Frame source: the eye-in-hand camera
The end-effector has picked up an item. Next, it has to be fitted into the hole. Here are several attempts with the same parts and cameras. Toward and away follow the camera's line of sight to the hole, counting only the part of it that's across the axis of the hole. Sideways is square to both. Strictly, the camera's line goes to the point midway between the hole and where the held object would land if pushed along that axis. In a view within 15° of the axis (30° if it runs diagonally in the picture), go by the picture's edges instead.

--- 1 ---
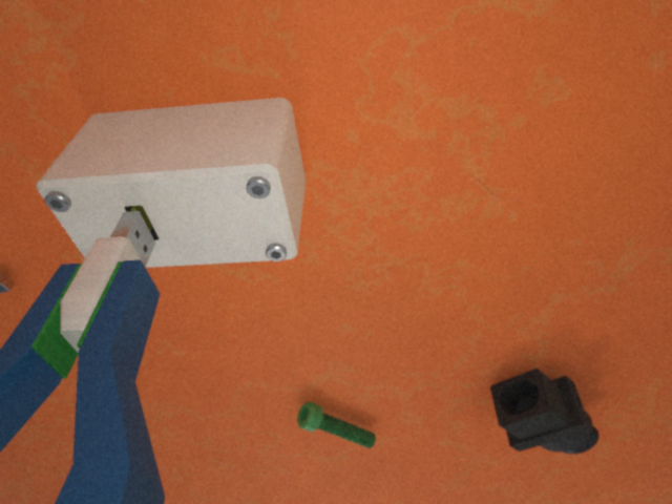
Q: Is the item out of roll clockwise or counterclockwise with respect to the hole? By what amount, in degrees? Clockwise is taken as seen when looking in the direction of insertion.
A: 0.0 degrees

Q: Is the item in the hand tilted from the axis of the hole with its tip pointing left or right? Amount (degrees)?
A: 0.0 degrees

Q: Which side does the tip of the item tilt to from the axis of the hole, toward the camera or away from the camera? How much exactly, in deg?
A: 0.0 degrees
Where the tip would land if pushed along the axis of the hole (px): (142, 223)

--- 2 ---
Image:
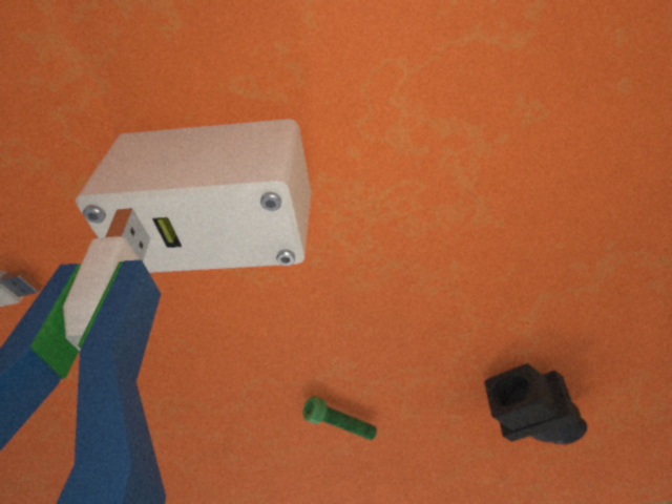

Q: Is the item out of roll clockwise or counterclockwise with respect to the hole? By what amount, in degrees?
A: Clockwise, 0.3 degrees

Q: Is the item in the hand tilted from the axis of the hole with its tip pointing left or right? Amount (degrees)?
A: Left, 4.7 degrees

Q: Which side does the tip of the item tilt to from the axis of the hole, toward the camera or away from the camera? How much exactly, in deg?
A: Toward, 2.0 degrees
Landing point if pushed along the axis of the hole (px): (148, 196)

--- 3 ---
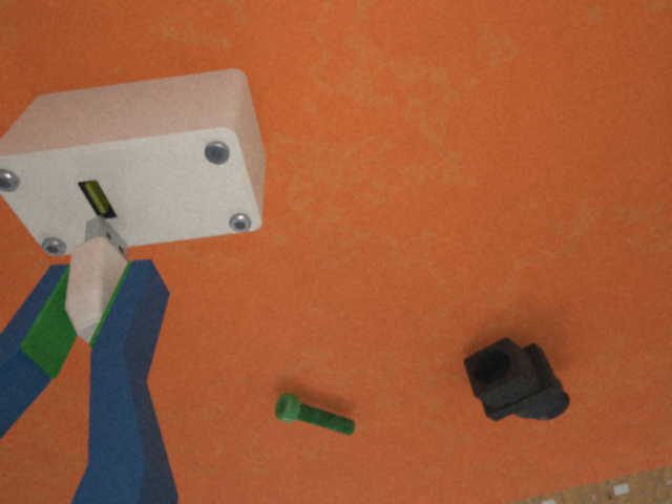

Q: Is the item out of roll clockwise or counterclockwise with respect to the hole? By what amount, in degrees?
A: Counterclockwise, 10.4 degrees

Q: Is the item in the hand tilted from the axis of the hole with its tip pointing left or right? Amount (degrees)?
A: Left, 10.9 degrees

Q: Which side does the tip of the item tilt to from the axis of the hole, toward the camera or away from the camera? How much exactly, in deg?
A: Away, 9.6 degrees
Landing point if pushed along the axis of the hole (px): (111, 224)

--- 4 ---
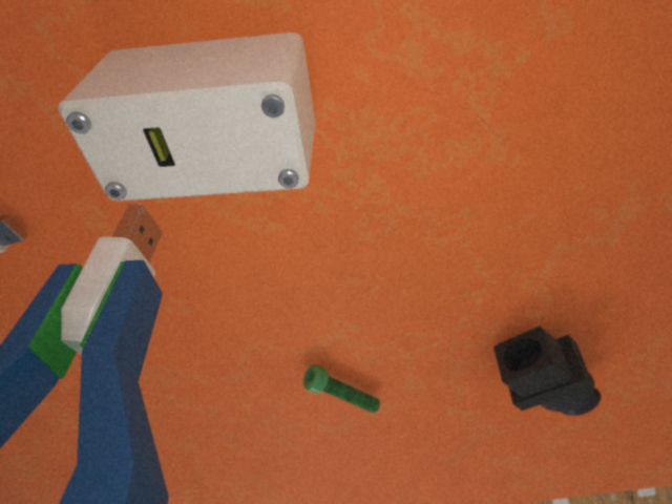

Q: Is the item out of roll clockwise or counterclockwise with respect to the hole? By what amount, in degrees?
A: 0.0 degrees

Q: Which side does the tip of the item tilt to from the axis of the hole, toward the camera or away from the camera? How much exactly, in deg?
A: Toward, 12.5 degrees
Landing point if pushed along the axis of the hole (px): (168, 173)

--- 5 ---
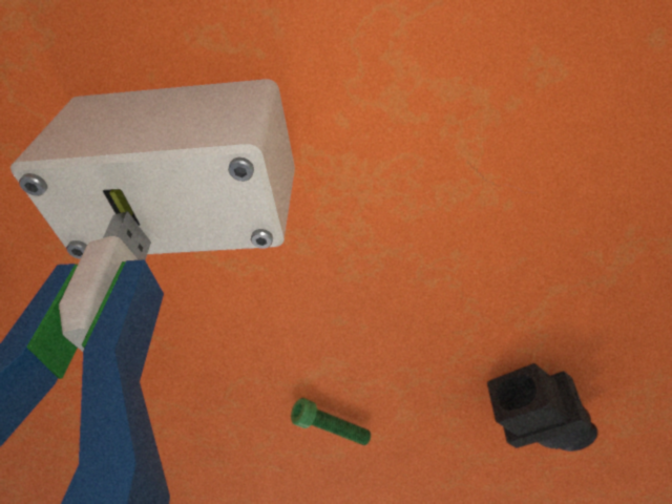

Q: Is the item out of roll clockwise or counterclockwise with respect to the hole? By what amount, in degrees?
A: Counterclockwise, 9.5 degrees

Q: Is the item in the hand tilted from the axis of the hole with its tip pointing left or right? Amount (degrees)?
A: Left, 3.5 degrees

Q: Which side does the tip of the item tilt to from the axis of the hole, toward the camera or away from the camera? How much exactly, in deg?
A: Away, 3.6 degrees
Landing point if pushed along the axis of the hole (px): (133, 226)

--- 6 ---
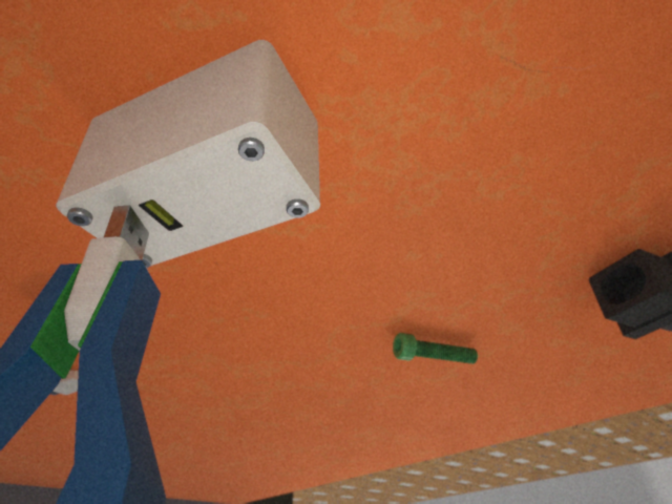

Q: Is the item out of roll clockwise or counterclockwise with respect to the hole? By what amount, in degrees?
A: Clockwise, 18.0 degrees

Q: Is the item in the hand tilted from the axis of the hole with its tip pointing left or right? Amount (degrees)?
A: Right, 1.0 degrees
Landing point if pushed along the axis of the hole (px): (134, 213)

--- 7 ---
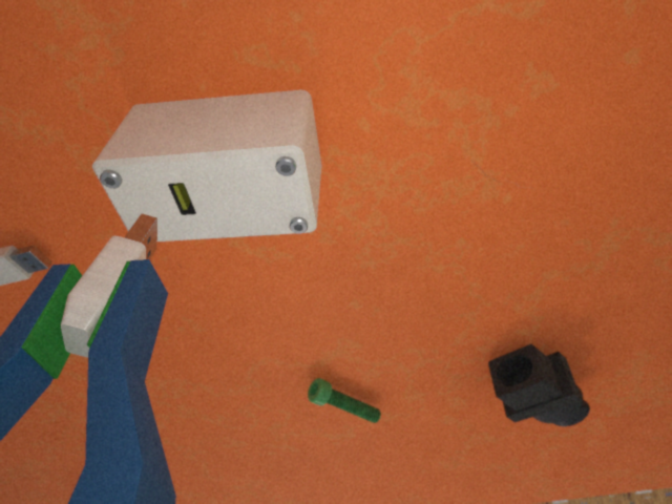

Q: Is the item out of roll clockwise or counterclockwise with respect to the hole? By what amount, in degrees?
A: Clockwise, 21.6 degrees

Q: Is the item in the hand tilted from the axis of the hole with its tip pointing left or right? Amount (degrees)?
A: Right, 6.2 degrees

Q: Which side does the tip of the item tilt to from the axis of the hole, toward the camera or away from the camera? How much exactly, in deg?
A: Away, 0.2 degrees
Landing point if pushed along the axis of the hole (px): (171, 184)

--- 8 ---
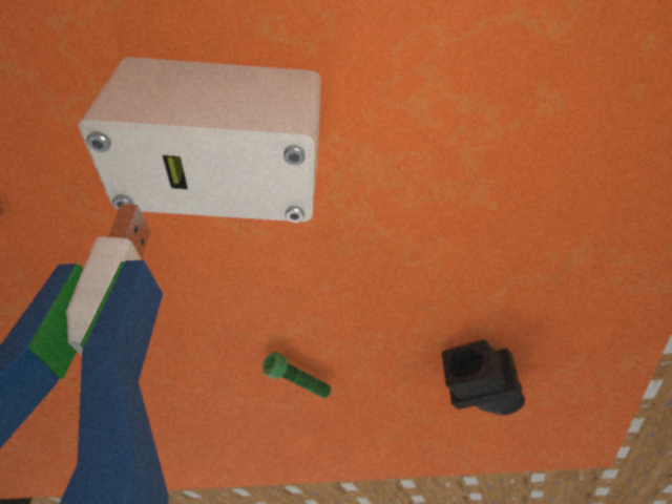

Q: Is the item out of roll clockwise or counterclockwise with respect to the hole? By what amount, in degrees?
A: Counterclockwise, 0.9 degrees

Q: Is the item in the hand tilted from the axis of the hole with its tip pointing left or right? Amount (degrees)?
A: Left, 2.9 degrees

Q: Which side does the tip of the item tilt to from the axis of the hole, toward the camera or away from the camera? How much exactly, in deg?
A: Toward, 5.4 degrees
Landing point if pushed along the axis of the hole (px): (156, 171)
